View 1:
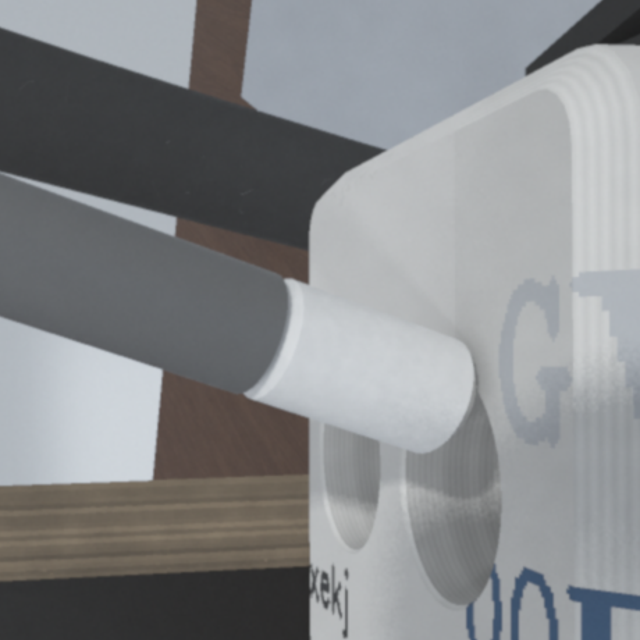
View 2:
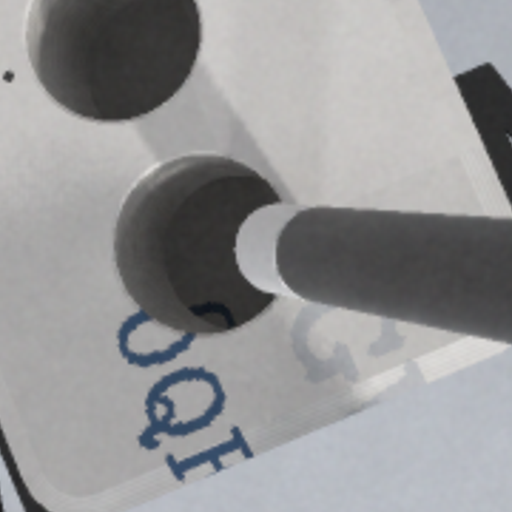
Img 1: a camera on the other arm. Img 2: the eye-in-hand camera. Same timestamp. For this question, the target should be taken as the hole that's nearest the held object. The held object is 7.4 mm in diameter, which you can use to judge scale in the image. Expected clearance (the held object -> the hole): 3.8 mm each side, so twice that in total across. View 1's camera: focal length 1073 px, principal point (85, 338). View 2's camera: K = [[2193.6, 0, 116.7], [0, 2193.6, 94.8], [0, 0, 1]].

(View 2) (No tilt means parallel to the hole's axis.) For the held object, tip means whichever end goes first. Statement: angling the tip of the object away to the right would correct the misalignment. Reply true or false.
true

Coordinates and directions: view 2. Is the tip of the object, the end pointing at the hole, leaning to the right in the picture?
No

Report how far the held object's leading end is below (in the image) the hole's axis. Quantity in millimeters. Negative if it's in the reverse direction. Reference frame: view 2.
0.4

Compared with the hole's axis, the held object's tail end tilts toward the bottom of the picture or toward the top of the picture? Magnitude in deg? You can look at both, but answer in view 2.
4° down

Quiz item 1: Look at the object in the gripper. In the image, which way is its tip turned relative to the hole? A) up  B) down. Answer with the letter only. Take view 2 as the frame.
A
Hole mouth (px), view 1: (444, 484)
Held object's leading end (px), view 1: (446, 399)
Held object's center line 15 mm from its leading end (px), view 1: (231, 325)
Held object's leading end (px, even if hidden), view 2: (275, 248)
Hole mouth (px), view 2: (202, 243)
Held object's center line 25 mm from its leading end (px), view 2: (368, 261)
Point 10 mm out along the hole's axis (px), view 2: (187, 240)
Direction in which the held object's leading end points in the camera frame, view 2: [-0.19, 0.03, 0.98]
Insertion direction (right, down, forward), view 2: [0.16, 0.09, 0.98]
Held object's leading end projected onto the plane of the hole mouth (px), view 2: (276, 248)
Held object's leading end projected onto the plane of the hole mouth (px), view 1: (463, 399)
